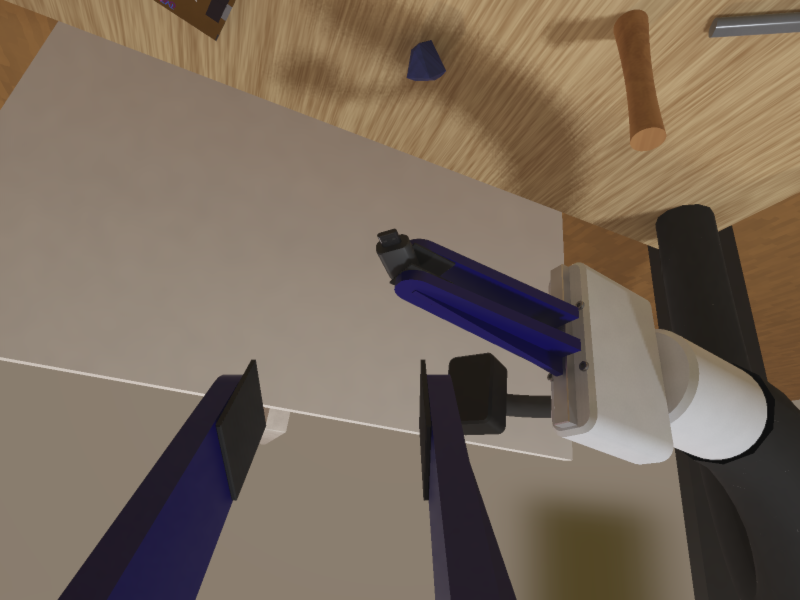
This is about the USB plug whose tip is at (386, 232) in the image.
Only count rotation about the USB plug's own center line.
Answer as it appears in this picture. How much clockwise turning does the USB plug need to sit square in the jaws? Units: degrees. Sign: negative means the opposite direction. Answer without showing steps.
15
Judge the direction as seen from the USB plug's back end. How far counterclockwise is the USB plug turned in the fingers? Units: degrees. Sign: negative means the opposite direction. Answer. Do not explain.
-15
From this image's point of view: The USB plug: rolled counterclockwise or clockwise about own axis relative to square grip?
Counterclockwise
